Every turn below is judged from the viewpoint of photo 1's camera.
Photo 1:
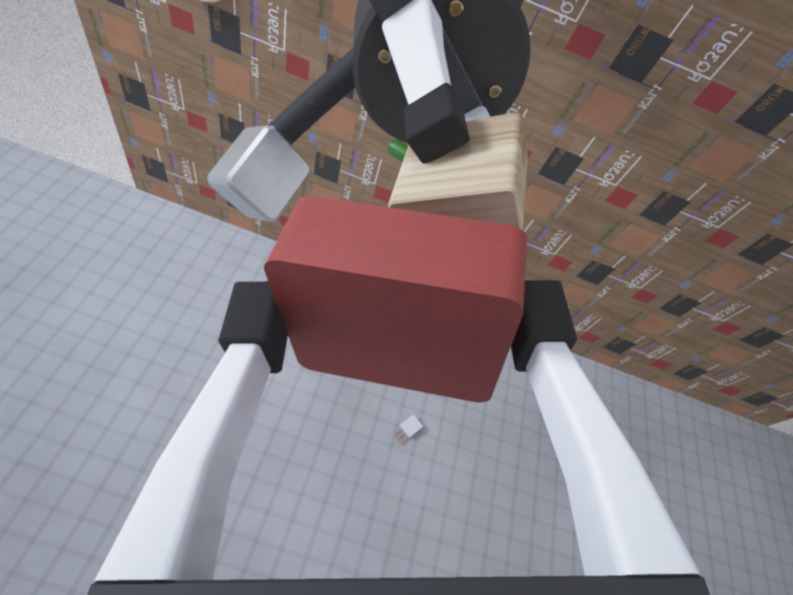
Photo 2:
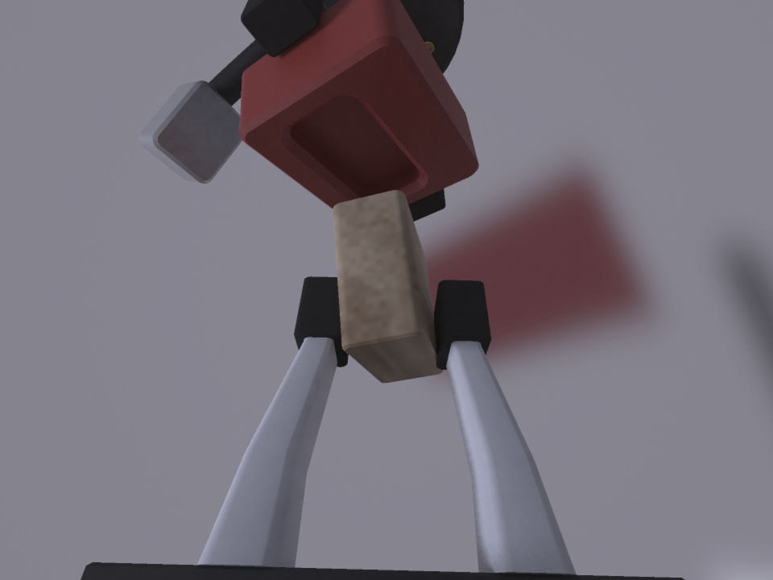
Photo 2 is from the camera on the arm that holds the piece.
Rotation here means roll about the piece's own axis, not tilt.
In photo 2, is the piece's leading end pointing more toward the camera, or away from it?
away
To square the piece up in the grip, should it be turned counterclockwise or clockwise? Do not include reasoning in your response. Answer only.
counterclockwise
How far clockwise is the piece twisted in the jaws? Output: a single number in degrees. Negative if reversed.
13
